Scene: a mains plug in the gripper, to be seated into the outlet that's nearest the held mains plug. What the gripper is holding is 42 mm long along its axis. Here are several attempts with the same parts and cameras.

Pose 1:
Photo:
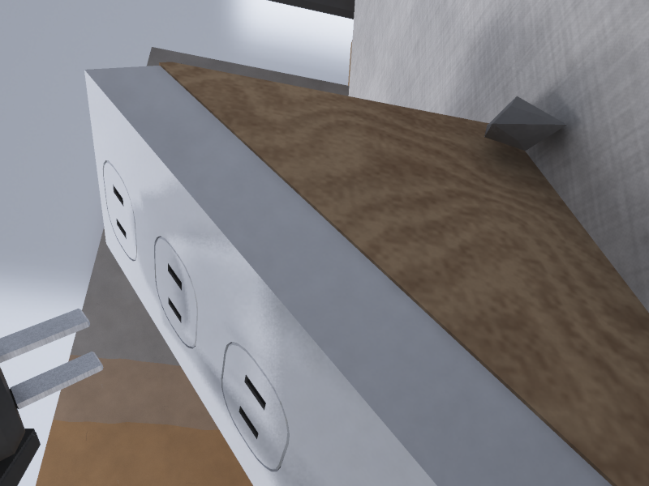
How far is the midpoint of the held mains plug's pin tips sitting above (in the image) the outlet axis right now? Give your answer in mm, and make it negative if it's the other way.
-3

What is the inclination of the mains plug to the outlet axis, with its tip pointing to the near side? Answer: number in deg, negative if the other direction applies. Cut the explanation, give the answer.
-1

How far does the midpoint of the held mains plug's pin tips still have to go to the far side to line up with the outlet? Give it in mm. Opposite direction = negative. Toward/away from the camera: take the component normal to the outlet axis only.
1
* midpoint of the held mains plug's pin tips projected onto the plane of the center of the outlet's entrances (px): [179, 305]
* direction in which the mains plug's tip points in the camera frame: [0.74, -0.31, 0.59]
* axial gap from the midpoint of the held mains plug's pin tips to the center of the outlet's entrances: 21 mm

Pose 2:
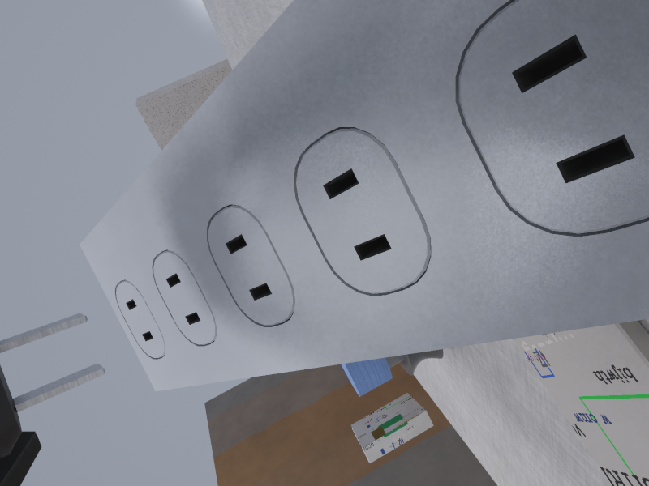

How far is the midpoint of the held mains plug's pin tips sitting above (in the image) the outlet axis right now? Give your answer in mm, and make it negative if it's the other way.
1

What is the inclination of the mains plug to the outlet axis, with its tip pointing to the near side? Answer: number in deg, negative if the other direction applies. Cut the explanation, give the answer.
9

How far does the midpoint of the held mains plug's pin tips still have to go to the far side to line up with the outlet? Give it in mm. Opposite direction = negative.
13
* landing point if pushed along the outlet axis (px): [200, 288]
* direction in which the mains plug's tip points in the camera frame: [0.76, -0.28, 0.58]
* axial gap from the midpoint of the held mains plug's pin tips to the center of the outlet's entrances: 30 mm

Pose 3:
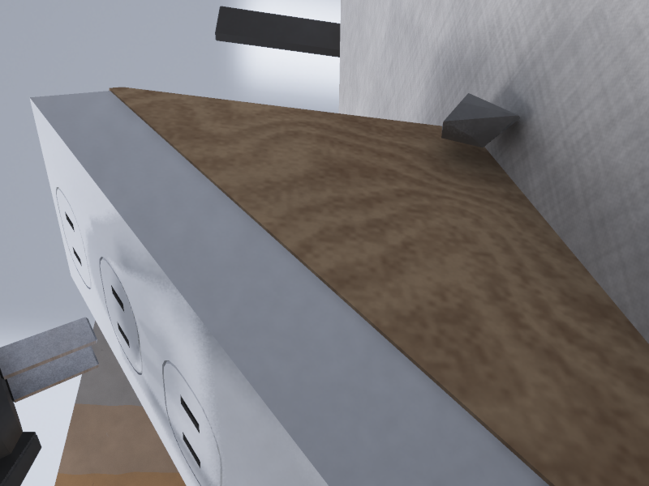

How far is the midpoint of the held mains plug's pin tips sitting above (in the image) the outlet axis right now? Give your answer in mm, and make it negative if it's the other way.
-3

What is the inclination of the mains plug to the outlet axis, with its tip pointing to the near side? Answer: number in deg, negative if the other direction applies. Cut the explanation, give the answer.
0

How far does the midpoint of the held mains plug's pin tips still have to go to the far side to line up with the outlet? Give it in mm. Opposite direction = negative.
4
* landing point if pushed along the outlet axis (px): [128, 328]
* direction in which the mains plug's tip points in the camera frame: [0.76, -0.28, 0.58]
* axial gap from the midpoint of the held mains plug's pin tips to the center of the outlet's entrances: 8 mm
